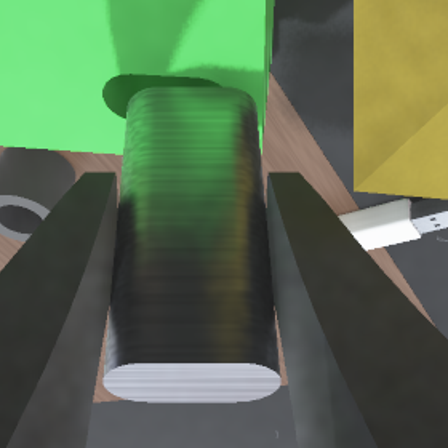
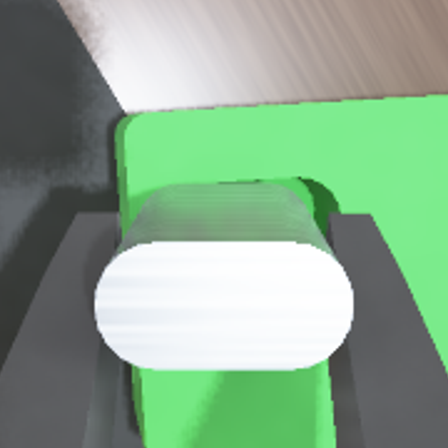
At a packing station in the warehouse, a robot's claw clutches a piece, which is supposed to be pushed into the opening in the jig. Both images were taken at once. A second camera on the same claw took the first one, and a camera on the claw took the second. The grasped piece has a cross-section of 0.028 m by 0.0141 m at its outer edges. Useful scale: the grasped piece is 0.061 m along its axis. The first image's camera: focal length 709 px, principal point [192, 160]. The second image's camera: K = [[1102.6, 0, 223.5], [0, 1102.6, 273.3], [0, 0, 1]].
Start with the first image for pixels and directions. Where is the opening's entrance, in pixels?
[167, 100]
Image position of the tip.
[192, 111]
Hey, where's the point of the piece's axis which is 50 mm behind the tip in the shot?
[192, 318]
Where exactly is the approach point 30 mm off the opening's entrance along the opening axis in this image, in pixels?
[141, 212]
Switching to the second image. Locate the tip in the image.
[224, 226]
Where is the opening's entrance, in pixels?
[256, 225]
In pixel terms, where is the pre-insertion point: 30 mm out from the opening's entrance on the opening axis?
[293, 245]
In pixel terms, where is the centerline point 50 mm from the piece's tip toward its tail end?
[224, 286]
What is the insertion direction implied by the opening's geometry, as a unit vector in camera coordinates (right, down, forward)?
[-0.14, -0.14, 0.98]
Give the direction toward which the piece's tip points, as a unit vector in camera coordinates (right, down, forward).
[0.00, -0.18, 0.98]
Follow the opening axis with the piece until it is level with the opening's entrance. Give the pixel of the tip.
[222, 224]
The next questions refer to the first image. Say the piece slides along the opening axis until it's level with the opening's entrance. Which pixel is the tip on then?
[193, 104]
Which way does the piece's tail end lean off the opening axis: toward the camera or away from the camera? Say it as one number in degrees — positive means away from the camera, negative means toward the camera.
-3.9
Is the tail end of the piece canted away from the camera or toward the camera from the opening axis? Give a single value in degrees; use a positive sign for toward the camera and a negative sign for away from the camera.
3.9
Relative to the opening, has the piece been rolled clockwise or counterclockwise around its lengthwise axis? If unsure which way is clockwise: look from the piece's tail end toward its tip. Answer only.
clockwise
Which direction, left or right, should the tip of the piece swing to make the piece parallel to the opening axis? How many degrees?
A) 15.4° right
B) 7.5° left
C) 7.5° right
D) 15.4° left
C
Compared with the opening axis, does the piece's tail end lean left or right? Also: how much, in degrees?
right, 7.5°
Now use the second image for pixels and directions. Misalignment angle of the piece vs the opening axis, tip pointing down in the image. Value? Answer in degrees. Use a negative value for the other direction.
-2.7
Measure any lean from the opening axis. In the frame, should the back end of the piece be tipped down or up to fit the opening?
up
